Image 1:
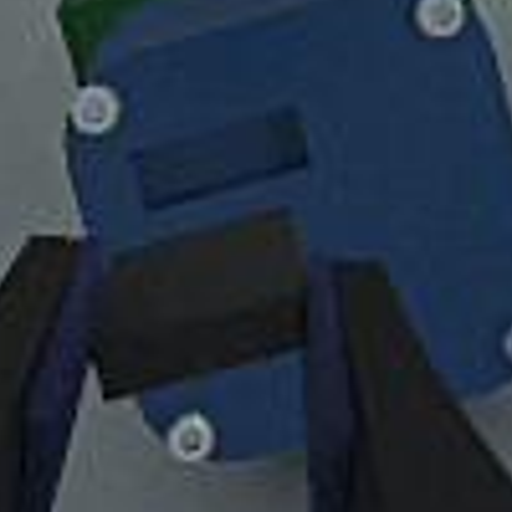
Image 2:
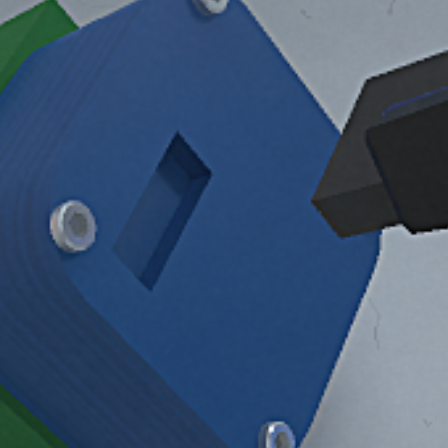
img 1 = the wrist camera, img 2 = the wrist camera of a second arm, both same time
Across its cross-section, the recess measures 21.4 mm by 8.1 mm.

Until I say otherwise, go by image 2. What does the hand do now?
It's lined up and straight, so push it straight in.

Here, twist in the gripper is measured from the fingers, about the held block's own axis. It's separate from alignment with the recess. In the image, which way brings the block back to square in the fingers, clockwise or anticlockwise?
clockwise

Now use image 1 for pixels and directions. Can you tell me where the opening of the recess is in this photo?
(220, 159)

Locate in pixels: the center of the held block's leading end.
(206, 253)

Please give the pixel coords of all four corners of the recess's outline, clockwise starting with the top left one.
(128, 151), (295, 105), (312, 166), (146, 213)

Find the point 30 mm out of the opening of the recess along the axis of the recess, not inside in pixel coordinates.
(214, 258)

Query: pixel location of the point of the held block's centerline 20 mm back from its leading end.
(200, 343)

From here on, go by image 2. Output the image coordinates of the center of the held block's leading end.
(348, 158)

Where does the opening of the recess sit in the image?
(164, 210)

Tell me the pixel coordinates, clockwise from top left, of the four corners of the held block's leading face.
(362, 89), (383, 117), (334, 231), (311, 202)

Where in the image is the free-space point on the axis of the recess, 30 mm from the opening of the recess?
(360, 153)

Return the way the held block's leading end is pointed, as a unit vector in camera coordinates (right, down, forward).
[-0.63, 0.11, 0.77]

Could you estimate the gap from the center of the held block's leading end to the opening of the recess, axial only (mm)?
28.9 mm

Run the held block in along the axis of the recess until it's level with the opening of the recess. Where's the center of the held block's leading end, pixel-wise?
(160, 212)

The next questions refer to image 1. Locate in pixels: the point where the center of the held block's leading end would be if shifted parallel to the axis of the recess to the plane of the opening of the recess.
(214, 158)

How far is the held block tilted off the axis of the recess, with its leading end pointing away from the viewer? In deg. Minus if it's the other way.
0

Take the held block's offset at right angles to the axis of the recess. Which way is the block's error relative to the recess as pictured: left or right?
Left
